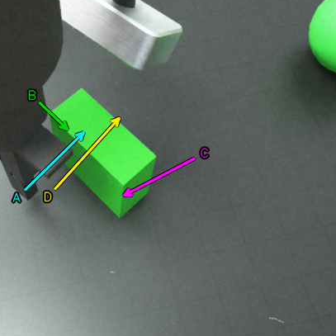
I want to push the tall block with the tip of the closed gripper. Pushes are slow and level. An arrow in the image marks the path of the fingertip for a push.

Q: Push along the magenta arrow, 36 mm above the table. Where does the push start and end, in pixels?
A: From [194, 158] to [124, 195]

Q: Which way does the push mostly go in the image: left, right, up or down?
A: left

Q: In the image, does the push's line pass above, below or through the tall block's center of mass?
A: Below it

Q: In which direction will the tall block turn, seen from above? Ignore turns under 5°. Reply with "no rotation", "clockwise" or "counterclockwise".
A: clockwise
